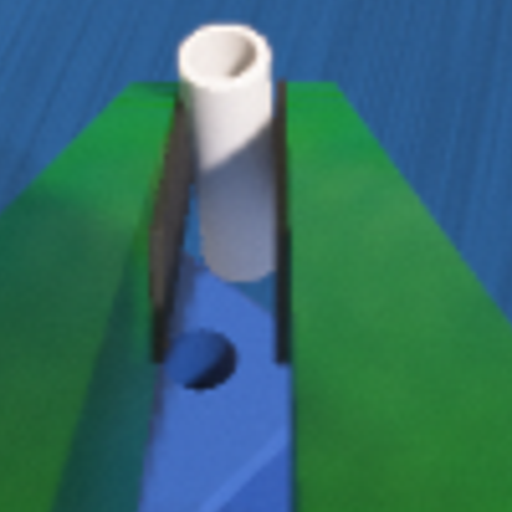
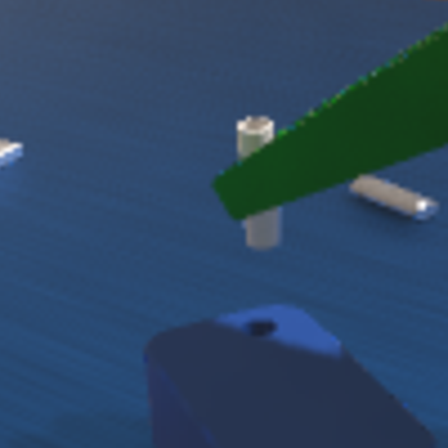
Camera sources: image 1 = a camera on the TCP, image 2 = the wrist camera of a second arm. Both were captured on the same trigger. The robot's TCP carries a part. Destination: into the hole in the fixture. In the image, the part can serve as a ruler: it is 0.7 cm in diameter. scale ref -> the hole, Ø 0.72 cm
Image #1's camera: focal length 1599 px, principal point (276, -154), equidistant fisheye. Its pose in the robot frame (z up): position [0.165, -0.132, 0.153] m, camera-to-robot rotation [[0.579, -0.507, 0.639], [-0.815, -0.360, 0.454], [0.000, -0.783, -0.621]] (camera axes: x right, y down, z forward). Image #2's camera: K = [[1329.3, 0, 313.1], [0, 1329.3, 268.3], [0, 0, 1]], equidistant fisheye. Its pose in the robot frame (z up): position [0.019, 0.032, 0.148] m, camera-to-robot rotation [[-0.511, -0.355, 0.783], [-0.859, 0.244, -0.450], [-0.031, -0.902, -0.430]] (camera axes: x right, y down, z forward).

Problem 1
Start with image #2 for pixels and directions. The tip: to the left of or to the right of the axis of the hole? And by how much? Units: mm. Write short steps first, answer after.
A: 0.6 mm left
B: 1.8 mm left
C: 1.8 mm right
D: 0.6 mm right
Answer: Tip at (263, 240), hole at (259, 327)
Gap along the axis ≈ 17.4 mm
Pushed straight in, it lands at (267, 318)
Its miss has a component of 8.8 px to the right
Scale that way ≈ 4.92 px/mm
Offset = 8.8 / 4.92 = 1.8 mm
Answer: C
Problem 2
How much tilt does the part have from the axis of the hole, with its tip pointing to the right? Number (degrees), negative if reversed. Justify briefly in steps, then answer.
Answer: Tip at (263, 240)
20 mm back along its center line: (256, 147)
If it were straight, that would be at (259, 146)
The difference has a component of 2.8 px to the left
At about 5.19 px/mm, that's 2.8 / 5.19 = 0.5 mm
Its upper end leans asin(0.5 / 20) = 1° that way, so its tip points to the right
Answer: 1
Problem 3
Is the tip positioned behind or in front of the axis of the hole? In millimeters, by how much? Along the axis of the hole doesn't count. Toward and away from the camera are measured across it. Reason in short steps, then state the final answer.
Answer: Image #2: tip at (263, 240), hole at (259, 327)
Image #1: tip at (242, 250), hole at (200, 359)
Let g be the gap along the axis, d the offset away from image #2's camera, and s the offset to the right in image #2
s ≈ 1.8 mm
In image #2 it looks 17.2 mm out along the axis: 0.88 g + 0.47 d = 17.2
In image #1 it looks 4.4 mm across the axis (right is positive): 0.93 d + 0.38 s = 4.4
Solving: g = 17.4 mm, d = 4.0 mm
Answer: behind, 4.0 mm
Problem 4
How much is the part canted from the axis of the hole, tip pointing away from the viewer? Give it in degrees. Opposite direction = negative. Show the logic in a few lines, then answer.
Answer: If it were straight, the part would be seen about 66° from end-on
It's seen about 64° from end-on
Its upper end leans 66 - 64 = 2° toward the viewer, so its tip points away from the viewer
Answer: 2
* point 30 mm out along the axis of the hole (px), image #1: (187, 160)
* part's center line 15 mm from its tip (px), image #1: (231, 138)
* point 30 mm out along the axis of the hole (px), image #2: (252, 189)
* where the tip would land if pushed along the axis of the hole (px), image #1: (245, 357)
